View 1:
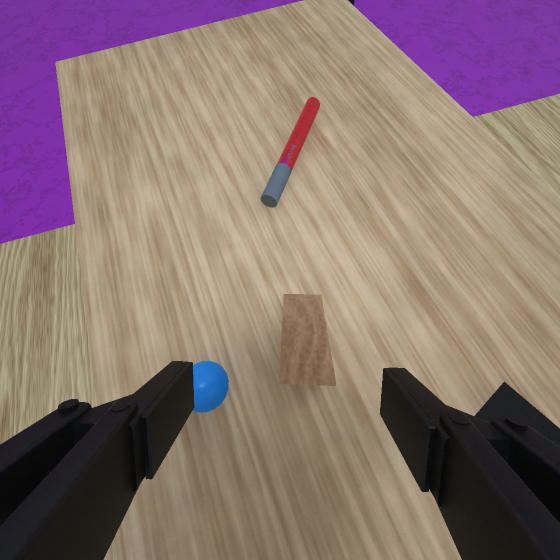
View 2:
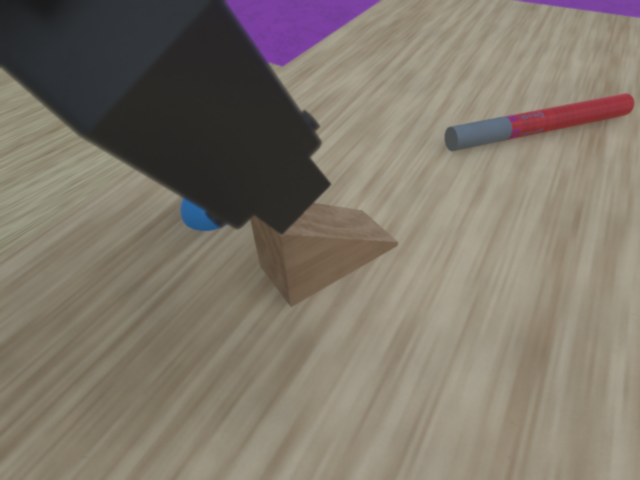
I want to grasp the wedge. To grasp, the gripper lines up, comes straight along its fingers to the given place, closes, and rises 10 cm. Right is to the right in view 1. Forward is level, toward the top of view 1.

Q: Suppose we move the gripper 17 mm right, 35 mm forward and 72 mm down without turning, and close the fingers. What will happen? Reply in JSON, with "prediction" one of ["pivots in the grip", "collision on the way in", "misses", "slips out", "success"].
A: {"prediction": "success"}

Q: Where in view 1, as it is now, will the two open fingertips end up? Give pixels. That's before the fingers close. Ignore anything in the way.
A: (256, 332) and (362, 335)

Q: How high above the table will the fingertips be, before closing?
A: 7 mm

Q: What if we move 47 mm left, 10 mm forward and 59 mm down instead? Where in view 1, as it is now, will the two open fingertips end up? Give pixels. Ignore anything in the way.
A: (156, 366) and (274, 370)

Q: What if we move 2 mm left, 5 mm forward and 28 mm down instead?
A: (209, 373) and (356, 378)

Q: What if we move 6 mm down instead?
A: (198, 384) and (375, 390)

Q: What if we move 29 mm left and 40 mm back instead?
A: (101, 502) and (316, 512)

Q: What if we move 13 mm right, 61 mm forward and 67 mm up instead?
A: (186, 138) and (485, 138)

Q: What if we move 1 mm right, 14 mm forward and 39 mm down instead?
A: (222, 358) and (356, 362)

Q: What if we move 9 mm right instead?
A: (215, 384) and (403, 390)
